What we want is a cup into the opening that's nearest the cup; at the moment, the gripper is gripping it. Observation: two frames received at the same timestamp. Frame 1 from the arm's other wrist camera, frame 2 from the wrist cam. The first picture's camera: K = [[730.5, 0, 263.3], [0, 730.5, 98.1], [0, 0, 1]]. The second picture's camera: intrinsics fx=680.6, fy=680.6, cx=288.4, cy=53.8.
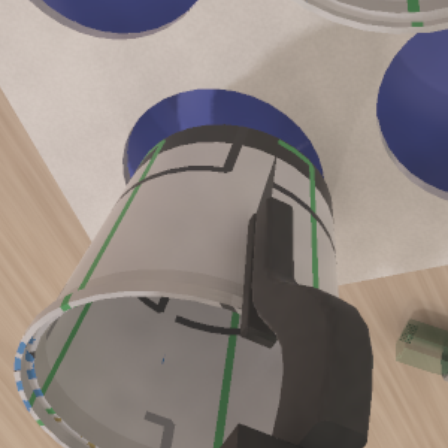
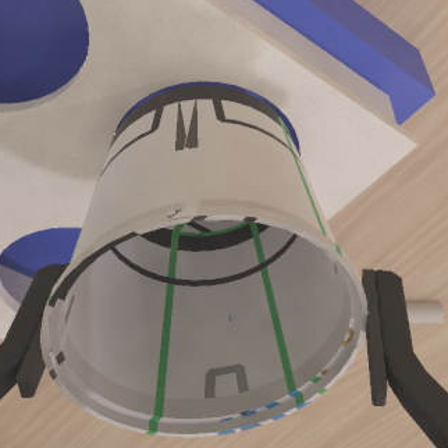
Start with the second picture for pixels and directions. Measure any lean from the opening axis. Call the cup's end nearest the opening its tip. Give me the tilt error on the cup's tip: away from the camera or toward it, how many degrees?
Away from the camera, 5°
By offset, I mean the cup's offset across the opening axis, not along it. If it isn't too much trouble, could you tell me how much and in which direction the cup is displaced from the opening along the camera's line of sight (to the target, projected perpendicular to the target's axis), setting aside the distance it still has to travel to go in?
4 mm toward the camera
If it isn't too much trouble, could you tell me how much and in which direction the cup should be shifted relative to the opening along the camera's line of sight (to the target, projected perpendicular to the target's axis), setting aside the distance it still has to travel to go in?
4 mm away from the camera
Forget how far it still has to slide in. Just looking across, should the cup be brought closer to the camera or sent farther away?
farther away
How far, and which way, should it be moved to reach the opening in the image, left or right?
1 mm right
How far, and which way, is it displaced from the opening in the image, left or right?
1 mm left
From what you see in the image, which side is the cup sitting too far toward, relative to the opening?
The left
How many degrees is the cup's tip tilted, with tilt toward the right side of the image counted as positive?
-4°
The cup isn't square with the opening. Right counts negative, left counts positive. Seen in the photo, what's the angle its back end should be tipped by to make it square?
4°
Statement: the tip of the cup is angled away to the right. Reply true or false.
false
